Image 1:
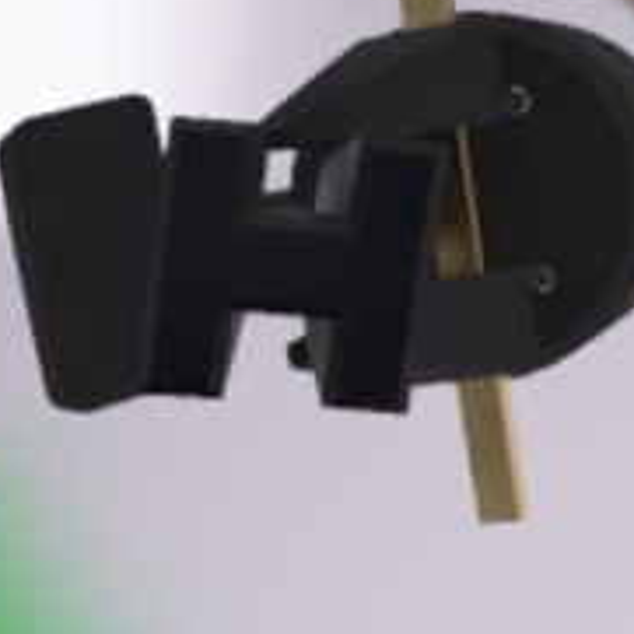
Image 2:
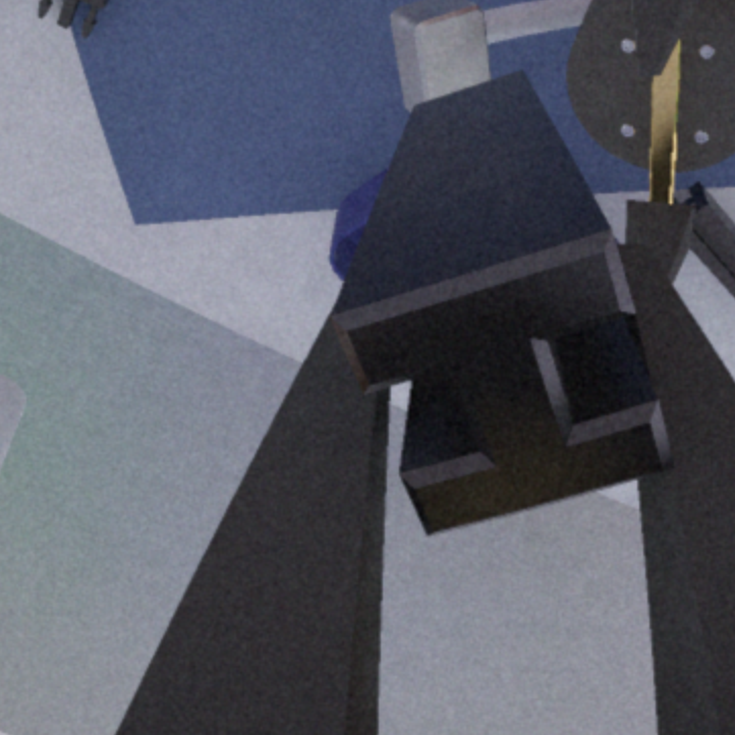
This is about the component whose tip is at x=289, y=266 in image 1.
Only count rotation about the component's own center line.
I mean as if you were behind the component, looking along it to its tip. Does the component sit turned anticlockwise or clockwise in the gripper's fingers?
anticlockwise

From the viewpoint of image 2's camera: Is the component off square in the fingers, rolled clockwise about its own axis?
no

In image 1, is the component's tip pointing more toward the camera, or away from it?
toward

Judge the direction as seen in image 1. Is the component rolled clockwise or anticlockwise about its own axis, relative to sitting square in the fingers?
clockwise

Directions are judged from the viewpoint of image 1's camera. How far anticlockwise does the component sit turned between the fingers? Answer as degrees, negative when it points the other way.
-18
